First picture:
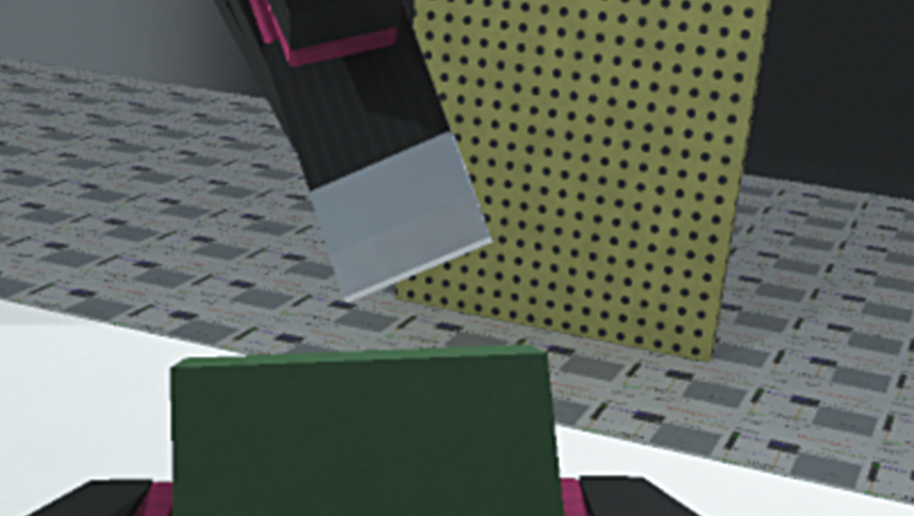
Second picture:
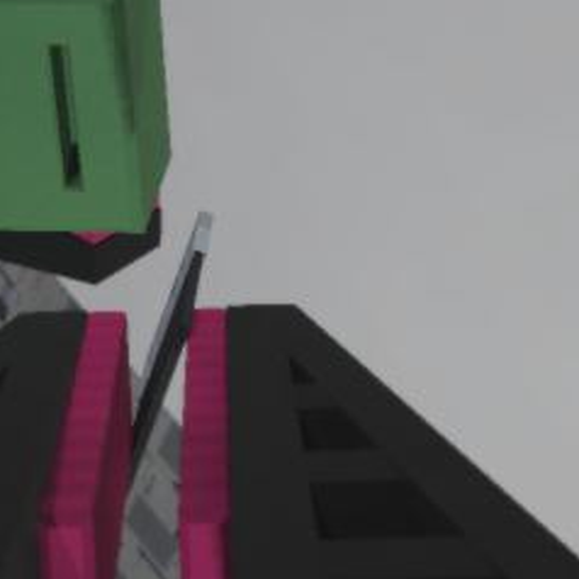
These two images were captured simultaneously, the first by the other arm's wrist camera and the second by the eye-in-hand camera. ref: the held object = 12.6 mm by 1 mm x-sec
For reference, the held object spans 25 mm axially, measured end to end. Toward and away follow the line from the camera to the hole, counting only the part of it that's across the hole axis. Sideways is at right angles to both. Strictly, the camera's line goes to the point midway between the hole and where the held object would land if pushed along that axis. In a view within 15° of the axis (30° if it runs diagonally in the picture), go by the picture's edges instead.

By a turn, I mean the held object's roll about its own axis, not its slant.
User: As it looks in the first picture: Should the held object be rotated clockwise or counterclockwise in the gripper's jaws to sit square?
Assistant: Clockwise

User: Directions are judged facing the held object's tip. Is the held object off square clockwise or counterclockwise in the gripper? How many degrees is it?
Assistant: 21 degrees counterclockwise

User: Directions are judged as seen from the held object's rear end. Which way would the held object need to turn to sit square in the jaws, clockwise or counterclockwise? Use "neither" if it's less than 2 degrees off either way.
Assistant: Counterclockwise

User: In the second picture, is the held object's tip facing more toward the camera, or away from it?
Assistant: Away
